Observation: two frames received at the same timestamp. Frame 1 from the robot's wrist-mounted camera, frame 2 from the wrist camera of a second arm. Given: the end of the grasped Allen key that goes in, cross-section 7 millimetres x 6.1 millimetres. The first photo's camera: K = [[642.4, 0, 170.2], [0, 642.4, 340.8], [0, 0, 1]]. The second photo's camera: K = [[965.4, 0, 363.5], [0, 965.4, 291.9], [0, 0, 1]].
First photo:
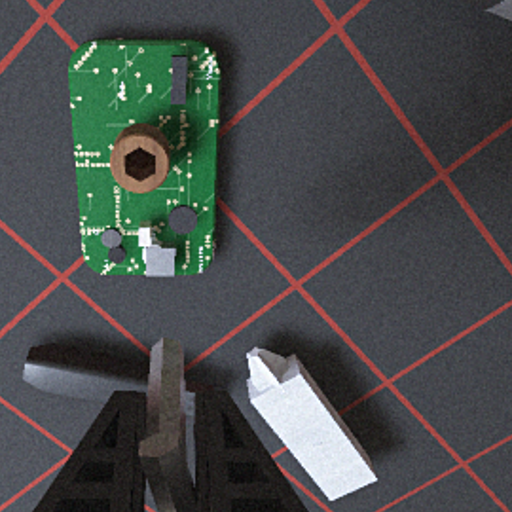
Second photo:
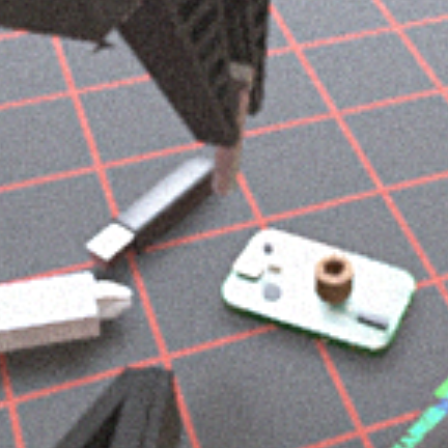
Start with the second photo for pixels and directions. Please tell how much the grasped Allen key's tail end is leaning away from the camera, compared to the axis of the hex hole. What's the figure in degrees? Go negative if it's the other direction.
-4
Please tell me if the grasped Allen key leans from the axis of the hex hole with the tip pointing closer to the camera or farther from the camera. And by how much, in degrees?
4 deg farther
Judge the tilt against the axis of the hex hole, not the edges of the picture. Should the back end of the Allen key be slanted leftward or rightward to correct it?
It should be slanted leftward.
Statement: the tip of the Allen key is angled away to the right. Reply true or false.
false
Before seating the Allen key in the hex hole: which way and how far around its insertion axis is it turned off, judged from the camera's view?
counterclockwise 16°
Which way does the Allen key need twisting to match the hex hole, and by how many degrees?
Clockwise, 16°
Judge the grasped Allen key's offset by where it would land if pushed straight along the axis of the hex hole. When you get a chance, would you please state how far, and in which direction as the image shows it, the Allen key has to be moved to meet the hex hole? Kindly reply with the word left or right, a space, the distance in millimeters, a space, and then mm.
right 31.4 mm
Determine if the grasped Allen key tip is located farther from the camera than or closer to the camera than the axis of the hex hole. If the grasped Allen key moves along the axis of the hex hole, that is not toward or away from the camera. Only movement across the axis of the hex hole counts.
Farther
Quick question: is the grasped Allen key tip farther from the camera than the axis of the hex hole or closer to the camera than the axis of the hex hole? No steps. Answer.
Farther
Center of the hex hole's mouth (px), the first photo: (139, 164)
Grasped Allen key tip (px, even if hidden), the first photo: (167, 351)
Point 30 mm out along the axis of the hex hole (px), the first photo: (132, 216)
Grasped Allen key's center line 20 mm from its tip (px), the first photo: (166, 396)
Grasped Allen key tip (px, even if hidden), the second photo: (224, 188)
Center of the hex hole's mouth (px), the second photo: (334, 267)
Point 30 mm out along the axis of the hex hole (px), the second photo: (336, 194)
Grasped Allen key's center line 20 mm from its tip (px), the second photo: (230, 137)
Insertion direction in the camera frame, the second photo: [-0.05, 0.65, 0.76]
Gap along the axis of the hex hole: 25.8 mm
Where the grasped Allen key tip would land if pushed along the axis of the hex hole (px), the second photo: (229, 251)
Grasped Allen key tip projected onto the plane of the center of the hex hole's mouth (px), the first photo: (168, 293)
